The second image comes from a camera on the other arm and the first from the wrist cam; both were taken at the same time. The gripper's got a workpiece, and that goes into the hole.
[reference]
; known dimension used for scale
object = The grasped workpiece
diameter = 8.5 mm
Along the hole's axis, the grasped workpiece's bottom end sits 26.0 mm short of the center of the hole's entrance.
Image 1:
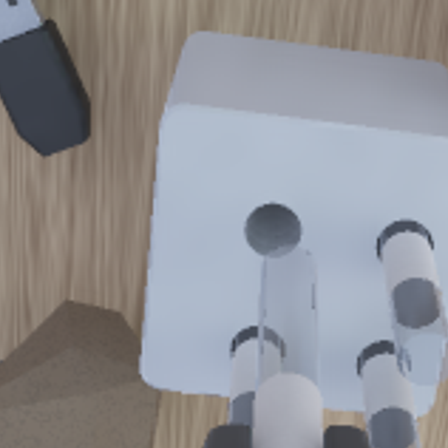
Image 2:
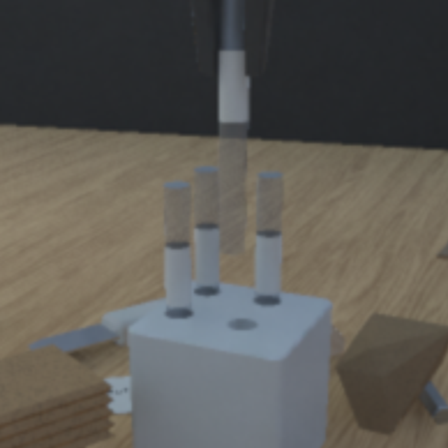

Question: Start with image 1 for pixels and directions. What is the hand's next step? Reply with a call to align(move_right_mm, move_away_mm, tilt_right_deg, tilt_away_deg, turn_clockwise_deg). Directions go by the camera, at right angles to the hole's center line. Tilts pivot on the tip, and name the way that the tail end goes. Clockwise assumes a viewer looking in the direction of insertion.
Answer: align(-2.8, 3.7, 0, -3, 0)

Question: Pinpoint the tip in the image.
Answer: (289, 268)

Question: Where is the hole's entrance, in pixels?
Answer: (273, 230)

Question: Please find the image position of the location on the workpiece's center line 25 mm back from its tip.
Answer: (288, 345)

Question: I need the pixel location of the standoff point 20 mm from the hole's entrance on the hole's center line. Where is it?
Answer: (271, 275)

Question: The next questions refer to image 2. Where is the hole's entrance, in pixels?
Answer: (242, 324)

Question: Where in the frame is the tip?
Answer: (231, 251)

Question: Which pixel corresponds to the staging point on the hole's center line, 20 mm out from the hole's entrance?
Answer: (242, 266)

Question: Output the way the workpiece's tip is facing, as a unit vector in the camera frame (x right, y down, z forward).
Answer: [0.02, 0.95, 0.31]

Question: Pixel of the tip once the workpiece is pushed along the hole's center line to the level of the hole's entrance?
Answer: (230, 327)

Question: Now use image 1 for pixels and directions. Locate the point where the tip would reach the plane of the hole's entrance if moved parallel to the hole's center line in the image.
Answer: (289, 210)

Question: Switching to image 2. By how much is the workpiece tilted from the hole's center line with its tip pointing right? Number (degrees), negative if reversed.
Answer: -0.7

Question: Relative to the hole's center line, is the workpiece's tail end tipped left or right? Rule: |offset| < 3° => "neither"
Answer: neither
